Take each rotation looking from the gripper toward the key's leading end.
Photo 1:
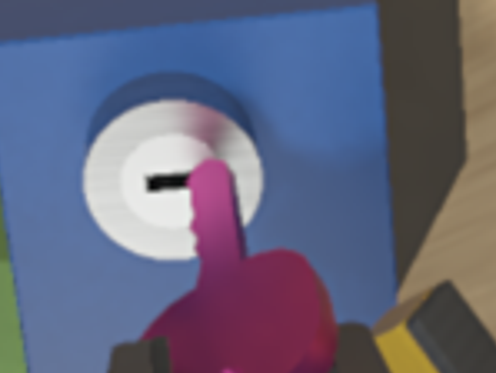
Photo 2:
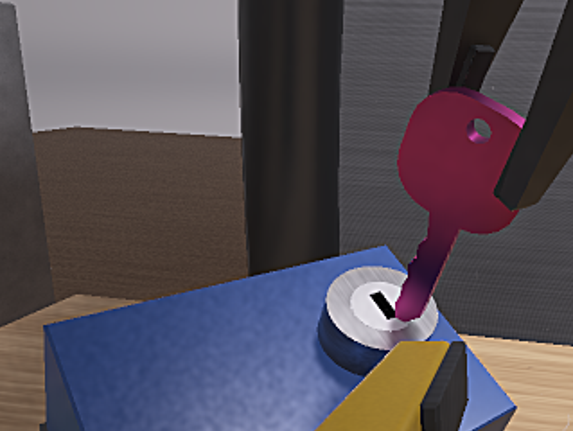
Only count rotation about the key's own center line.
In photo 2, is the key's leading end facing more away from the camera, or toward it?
Away

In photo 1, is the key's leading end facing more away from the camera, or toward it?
Away

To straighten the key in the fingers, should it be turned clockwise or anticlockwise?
Clockwise
